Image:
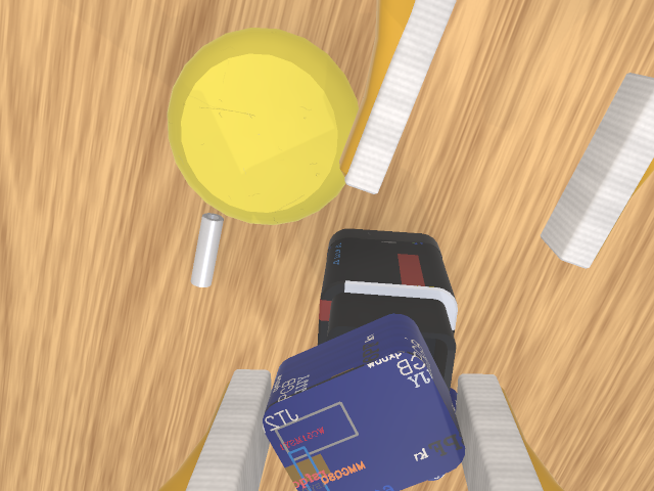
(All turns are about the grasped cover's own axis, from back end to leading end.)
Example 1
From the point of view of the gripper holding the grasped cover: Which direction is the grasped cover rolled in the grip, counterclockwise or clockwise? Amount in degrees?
counterclockwise, 26 degrees
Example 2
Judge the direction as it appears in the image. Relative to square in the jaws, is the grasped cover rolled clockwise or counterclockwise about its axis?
counterclockwise
